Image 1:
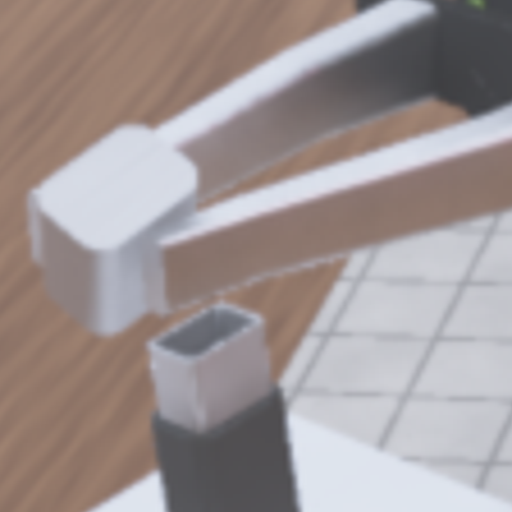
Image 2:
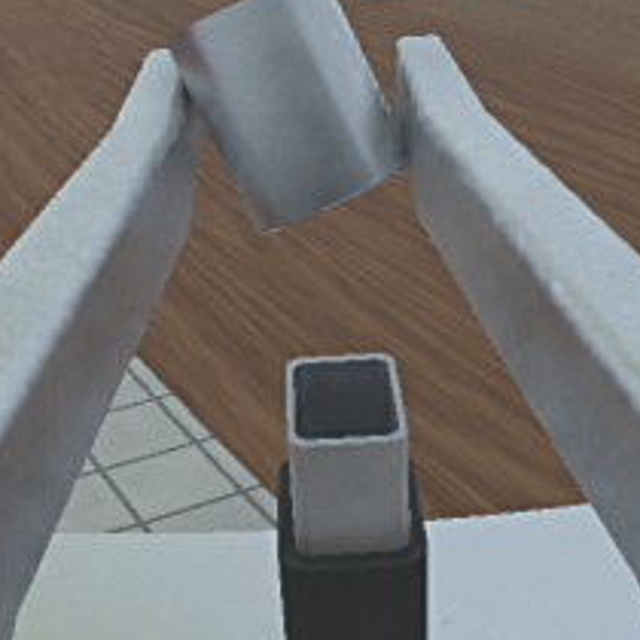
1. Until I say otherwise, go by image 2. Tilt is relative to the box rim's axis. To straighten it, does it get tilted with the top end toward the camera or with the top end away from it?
Top toward
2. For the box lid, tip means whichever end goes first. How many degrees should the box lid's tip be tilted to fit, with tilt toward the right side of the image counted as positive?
-23°
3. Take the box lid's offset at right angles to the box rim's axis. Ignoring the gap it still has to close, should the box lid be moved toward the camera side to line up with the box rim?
Yes
